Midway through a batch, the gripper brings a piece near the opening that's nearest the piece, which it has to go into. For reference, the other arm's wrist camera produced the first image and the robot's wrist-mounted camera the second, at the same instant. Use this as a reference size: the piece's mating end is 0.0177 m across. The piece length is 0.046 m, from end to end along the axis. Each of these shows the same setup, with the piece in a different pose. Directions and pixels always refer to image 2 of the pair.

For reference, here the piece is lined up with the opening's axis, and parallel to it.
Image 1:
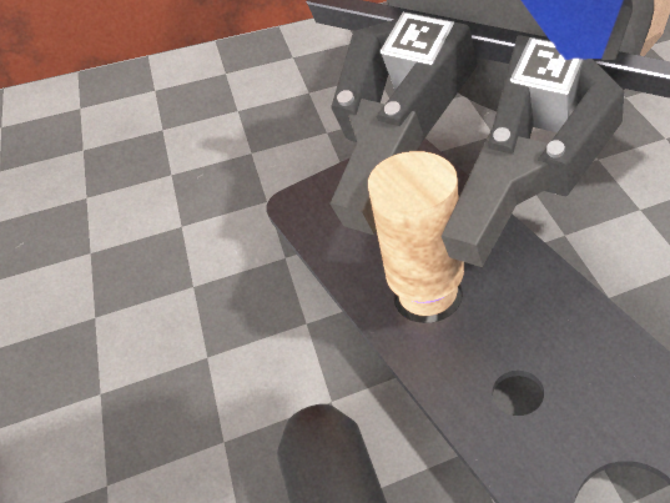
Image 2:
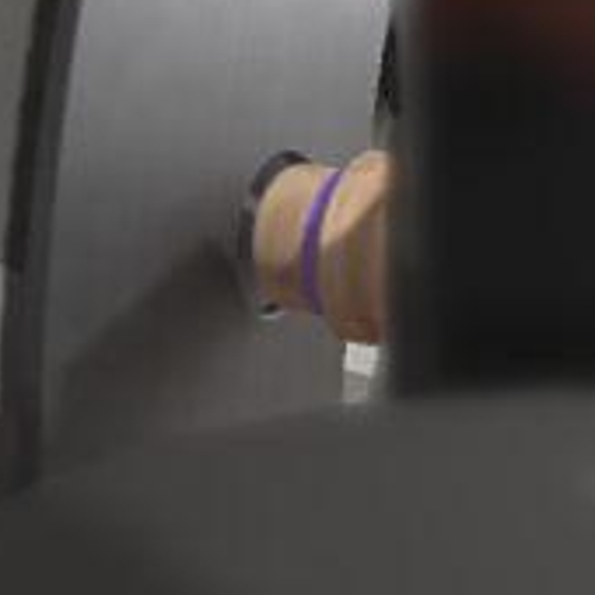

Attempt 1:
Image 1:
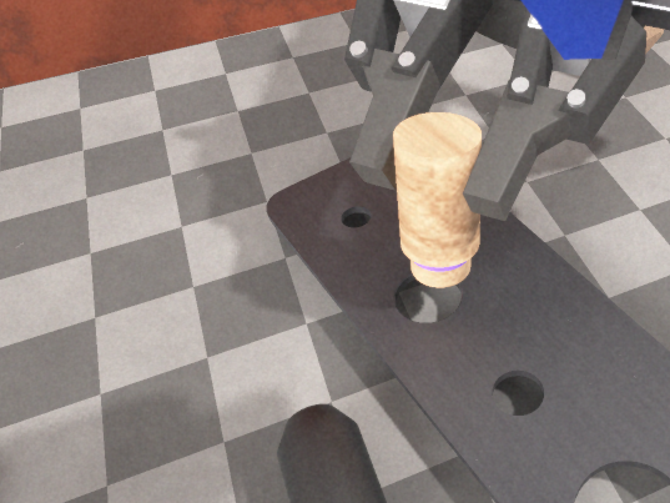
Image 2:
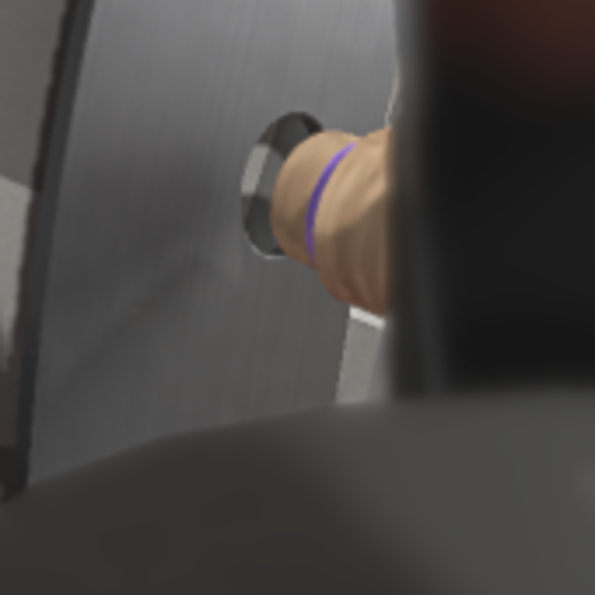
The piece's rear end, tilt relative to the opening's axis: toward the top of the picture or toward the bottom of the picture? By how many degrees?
Down, 5°

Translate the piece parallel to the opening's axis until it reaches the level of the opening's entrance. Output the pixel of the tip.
[265, 183]

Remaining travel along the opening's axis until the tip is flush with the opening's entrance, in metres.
0.0086 m

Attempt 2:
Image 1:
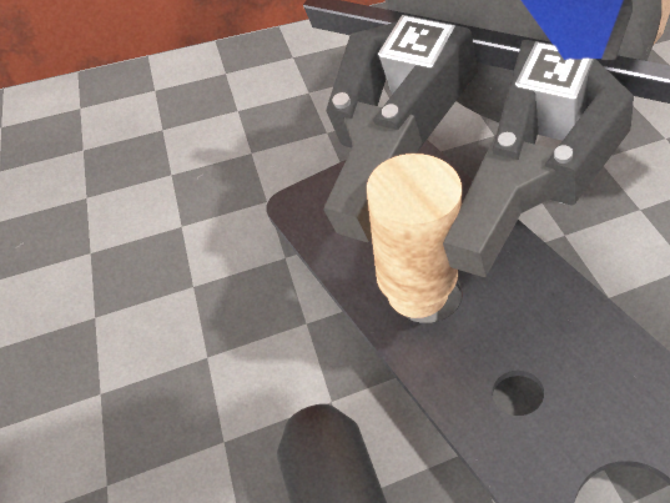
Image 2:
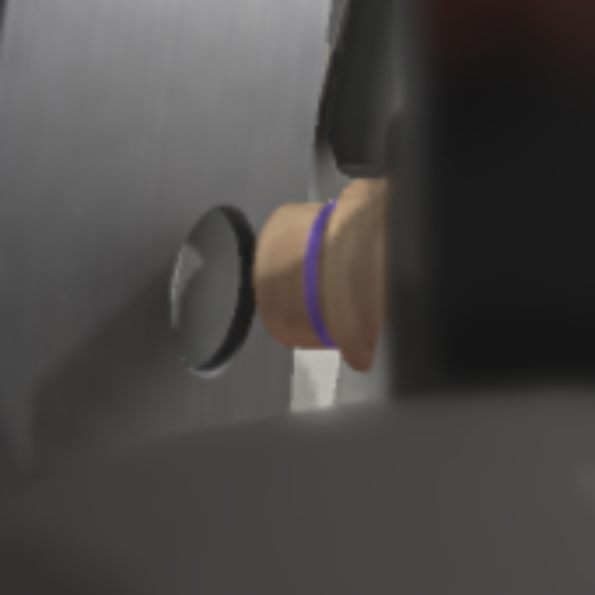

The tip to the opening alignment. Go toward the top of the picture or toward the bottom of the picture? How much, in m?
Down, 0.0031 m

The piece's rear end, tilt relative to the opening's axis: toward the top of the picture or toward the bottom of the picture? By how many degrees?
Up, 7°

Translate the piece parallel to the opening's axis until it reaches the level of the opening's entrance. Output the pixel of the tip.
[239, 268]

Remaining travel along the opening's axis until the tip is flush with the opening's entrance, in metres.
0.0069 m

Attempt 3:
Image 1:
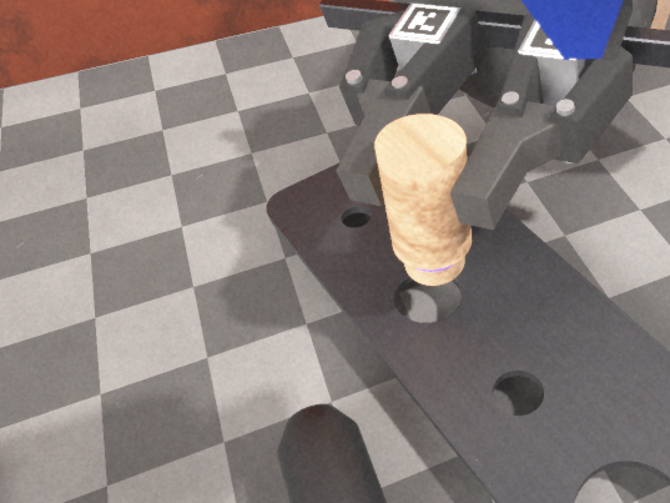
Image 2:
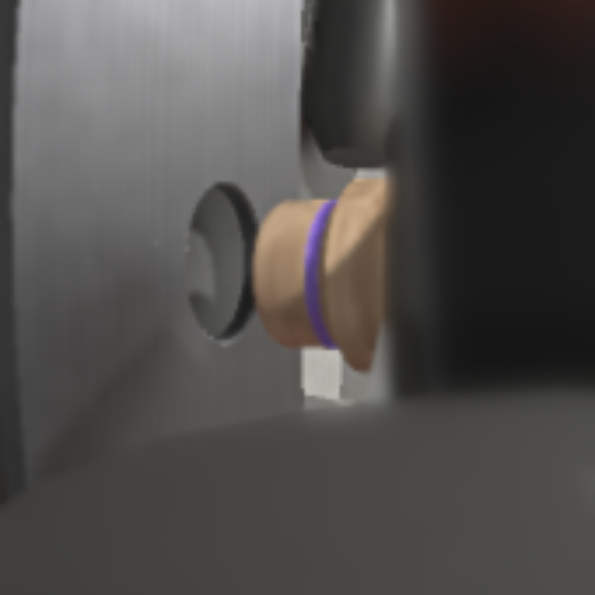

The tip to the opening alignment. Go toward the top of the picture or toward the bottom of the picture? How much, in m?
Up, 0.0013 m

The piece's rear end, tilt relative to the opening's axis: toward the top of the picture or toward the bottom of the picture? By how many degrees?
0°

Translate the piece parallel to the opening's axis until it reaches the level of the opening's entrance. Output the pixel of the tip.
[210, 273]

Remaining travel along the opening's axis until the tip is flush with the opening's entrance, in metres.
0.0104 m

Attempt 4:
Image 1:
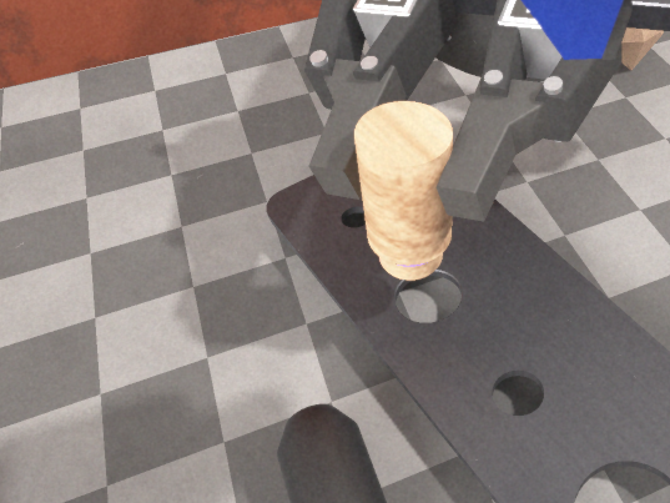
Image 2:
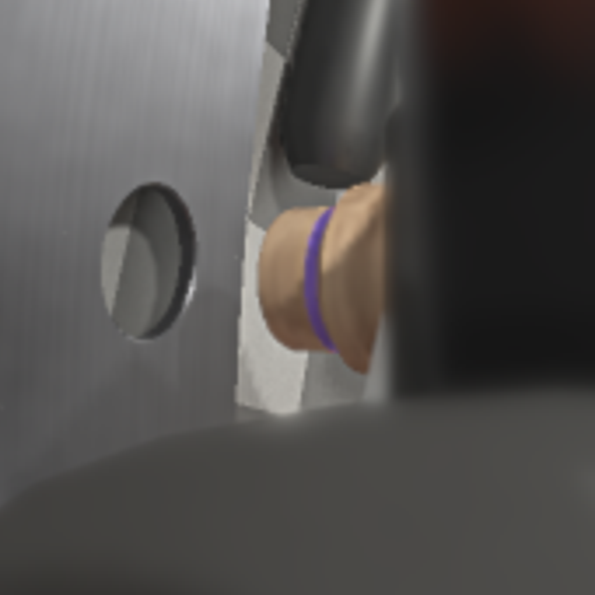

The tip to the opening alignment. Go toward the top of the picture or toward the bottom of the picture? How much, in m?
Up, 0.0004 m

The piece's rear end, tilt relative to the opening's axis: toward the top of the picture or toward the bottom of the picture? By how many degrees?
Up, 5°

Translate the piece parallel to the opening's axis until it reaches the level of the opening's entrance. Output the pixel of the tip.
[167, 268]

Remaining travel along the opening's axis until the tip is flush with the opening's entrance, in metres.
0.0196 m
